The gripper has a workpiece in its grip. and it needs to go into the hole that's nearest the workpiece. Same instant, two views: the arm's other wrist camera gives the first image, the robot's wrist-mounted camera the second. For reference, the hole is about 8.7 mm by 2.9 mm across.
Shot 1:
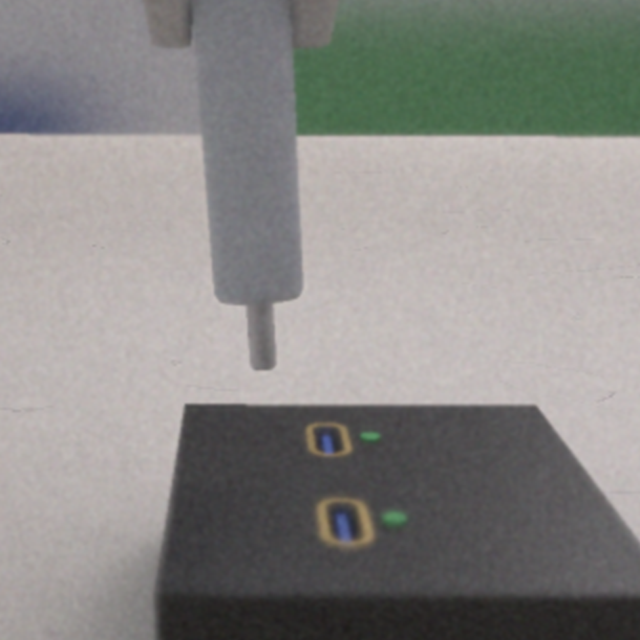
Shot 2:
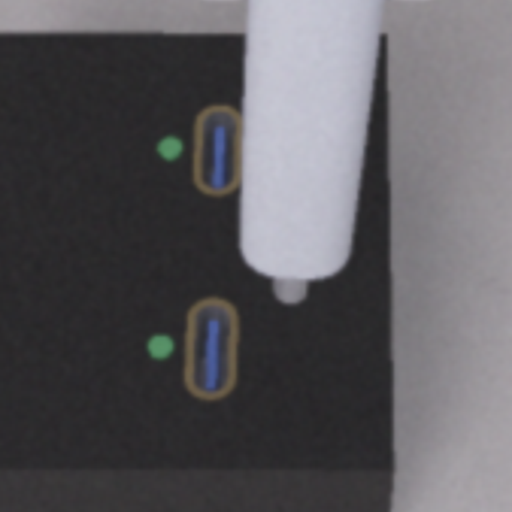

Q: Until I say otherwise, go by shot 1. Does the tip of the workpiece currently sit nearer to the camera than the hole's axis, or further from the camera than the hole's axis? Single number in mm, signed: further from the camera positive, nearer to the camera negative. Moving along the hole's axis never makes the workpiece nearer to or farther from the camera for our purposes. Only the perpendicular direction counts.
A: -2.4

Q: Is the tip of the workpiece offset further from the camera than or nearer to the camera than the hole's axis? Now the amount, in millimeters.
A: 2.4 mm nearer

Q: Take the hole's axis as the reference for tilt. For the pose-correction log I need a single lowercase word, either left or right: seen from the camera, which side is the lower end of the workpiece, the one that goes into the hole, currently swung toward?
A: right

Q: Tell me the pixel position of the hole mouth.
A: (328,439)

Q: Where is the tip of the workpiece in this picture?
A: (263,359)

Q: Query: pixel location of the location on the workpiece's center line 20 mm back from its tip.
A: (249,145)

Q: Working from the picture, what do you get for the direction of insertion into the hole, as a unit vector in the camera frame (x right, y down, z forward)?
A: [0.00, 0.91, 0.41]

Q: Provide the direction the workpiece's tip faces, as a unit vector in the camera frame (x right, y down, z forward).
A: [0.07, 0.91, 0.41]

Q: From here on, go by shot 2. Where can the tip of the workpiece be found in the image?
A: (290,261)

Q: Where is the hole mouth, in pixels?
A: (211,348)

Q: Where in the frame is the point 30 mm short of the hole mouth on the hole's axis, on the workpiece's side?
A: (184,91)

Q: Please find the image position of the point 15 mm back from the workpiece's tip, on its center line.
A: (301,130)

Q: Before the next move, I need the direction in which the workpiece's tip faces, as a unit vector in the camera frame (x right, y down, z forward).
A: [-0.07, 0.39, 0.92]

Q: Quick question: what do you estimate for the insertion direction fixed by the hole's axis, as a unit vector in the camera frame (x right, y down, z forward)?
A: [0.00, 0.39, 0.92]

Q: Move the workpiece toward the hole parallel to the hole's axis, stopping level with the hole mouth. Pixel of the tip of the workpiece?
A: (292,328)

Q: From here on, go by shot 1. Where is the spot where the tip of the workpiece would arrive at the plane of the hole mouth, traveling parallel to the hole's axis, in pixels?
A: (262,446)
